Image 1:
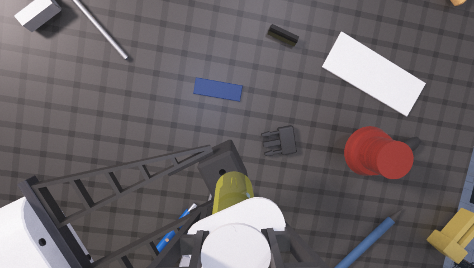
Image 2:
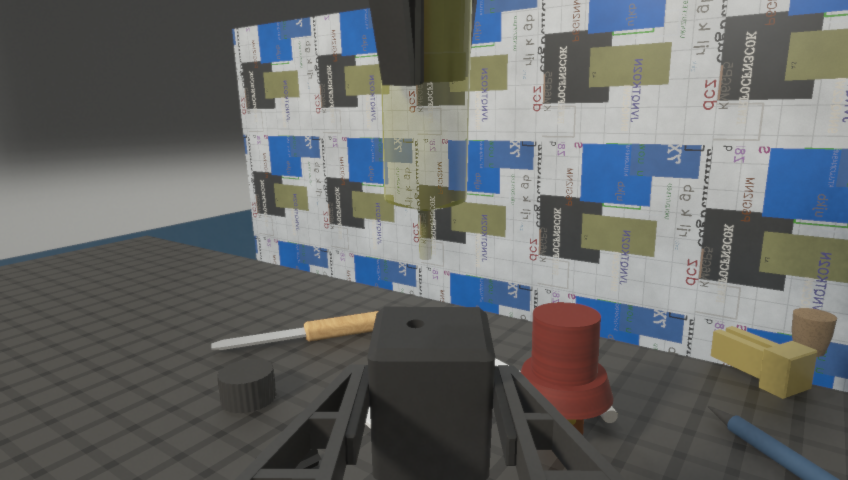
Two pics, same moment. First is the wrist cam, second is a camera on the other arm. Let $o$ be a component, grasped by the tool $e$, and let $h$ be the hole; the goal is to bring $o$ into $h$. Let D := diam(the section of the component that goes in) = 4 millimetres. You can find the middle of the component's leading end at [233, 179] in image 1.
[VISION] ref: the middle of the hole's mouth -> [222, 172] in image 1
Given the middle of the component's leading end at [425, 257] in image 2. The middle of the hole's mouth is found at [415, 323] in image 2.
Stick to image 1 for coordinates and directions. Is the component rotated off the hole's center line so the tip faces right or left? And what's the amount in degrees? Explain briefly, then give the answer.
Tip at [233, 179]
50 mm back along its center line: [234, 215]
If it were straight, that would be at [234, 215]
The difference has a component of 0.0 px right
At about 2.17 px/mm, that's 0.0 / 2.17 = 0.0 mm
Its rear end leans asin(0.0 / 50) = 0° that way
So: 0°
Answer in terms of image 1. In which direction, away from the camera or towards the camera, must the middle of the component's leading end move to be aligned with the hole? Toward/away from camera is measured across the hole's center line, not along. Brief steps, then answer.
Image 1: tip at [233, 179], hole at [222, 172]
Image 2: tip at [425, 257], hole at [415, 323]
Let g be the gap along the axis, d the offset away from image 1's camera, and s the offset to the right in image 1
s ≈ 7.4 mm
In image 1 it looks 3.7 mm out along the axis: 0.31 g + 0.95 d - 0.05 s = 3.7
In image 2 it looks 17.1 mm out along the axis: 0.88 g - 0.23 d + 0.42 s = 17.1
Solving: g = 15.7 mm, d = -0.8 mm
So: away
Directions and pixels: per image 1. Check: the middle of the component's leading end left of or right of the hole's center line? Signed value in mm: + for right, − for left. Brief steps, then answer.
Tip at [233, 179], hole at [222, 172]
Gap along the axis ≈ 15.8 mm
Pushed straight in, it lands at [233, 171]
Its miss has a component of 11.0 px right
Scale that way ≈ 1.49 px/mm
Offset = 11.0 / 1.49 = 7.4 mm
So: 7.4
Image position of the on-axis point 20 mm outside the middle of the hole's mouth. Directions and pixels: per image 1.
[221, 182]
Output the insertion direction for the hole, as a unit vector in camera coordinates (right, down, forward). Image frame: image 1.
[-0.03, -0.20, 0.98]
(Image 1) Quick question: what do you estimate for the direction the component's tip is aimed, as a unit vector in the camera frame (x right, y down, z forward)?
[-0.03, -0.20, 0.98]
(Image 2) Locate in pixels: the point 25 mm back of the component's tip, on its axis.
[425, 163]
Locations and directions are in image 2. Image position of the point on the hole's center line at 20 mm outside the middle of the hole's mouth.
[415, 252]
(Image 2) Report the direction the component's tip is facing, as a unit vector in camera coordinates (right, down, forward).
[0.00, 0.94, 0.35]
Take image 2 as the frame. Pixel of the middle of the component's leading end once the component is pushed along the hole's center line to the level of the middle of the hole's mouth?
[425, 311]
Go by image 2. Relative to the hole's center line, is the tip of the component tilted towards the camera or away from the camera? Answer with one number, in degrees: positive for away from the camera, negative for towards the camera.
0
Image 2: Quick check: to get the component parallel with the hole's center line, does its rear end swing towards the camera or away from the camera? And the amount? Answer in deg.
0°
